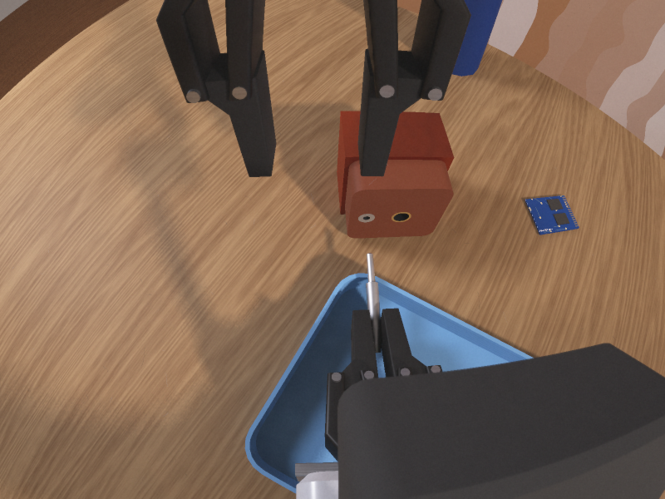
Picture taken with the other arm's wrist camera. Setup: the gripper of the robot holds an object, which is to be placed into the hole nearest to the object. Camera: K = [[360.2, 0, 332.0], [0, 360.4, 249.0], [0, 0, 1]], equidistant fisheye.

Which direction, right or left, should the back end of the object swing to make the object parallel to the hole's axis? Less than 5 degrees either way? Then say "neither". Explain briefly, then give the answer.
Tip at (369, 253)
50 mm back along its center line: (375, 339)
If it were straight, that would be at (378, 338)
The difference has a component of 2.6 px left
At about 1.85 px/mm, that's 2.6 / 1.85 = 1.4 mm
Its back end leans asin(1.4 / 50) = 2° that way, so its tip points right
Final answer: neither

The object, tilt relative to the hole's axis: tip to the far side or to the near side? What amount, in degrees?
4 degrees to the near side

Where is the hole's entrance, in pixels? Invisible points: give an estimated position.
(366, 218)

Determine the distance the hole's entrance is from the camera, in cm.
21.8 cm

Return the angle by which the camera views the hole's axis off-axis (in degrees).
60

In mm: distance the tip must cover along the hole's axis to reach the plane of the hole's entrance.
22.6 mm

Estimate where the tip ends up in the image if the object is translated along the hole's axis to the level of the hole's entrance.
(365, 220)

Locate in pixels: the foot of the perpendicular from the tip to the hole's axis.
(370, 252)

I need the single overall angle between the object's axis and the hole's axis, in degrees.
5
